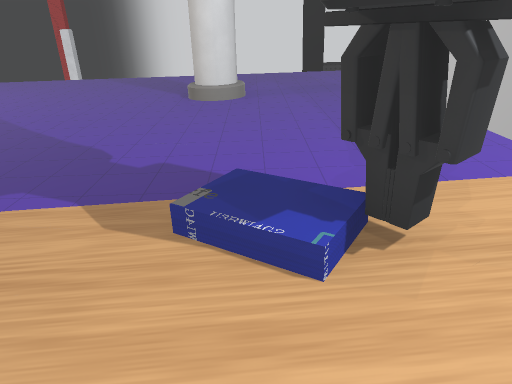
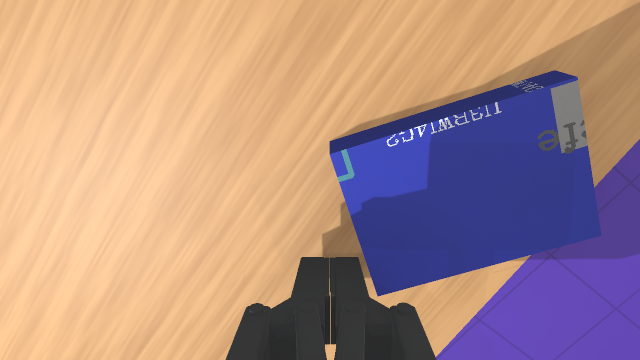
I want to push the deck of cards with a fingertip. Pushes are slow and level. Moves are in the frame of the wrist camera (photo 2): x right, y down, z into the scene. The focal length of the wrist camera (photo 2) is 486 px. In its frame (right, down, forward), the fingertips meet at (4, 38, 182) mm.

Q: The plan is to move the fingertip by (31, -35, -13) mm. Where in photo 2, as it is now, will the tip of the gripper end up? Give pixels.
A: (420, 186)

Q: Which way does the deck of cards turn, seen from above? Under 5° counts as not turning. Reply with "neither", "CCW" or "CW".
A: CW

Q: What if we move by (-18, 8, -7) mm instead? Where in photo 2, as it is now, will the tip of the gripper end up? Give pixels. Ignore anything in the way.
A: (280, 307)

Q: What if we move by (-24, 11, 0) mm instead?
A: (264, 308)

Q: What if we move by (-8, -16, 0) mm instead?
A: (307, 238)

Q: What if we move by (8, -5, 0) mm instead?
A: (352, 267)
